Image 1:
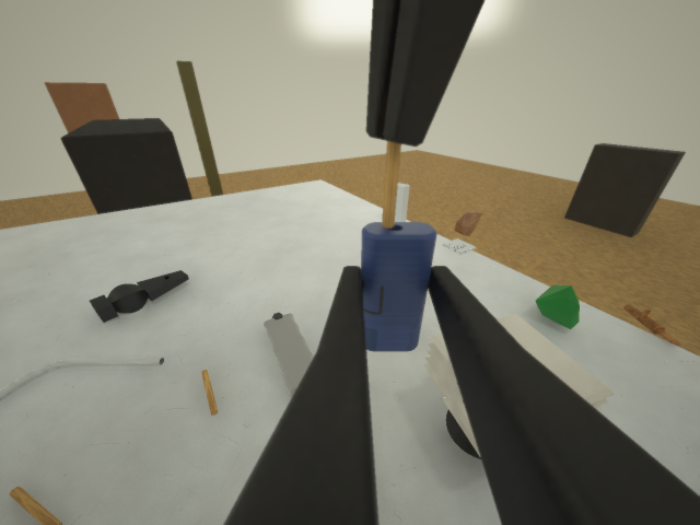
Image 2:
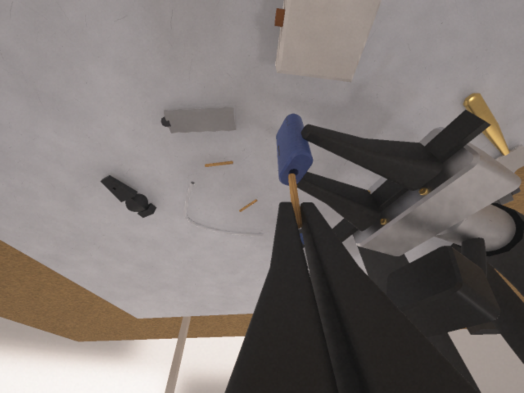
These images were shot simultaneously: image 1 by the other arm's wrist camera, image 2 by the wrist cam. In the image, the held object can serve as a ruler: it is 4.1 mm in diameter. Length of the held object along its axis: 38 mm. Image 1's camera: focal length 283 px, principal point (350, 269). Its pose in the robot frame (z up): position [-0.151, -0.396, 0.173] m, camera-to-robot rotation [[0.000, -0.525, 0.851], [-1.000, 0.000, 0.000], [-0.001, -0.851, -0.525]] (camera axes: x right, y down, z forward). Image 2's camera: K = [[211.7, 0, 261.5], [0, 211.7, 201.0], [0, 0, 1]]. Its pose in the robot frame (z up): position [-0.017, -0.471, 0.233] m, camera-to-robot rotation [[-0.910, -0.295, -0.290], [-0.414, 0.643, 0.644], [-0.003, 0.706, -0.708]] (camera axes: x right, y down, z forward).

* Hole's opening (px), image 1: (394, 227)
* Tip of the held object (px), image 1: (387, 227)
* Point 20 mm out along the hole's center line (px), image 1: (400, 164)
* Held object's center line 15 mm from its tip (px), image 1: (391, 181)
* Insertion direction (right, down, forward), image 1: [0.00, 0.86, 0.51]
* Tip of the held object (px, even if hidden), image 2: (291, 175)
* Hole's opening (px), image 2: (293, 172)
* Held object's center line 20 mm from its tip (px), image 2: (294, 199)
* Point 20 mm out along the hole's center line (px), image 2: (297, 196)
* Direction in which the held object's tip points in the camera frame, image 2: [0.02, -0.70, 0.72]
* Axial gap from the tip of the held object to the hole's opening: 0.2 mm
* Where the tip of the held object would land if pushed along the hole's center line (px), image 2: (291, 175)
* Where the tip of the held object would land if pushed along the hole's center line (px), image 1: (387, 227)
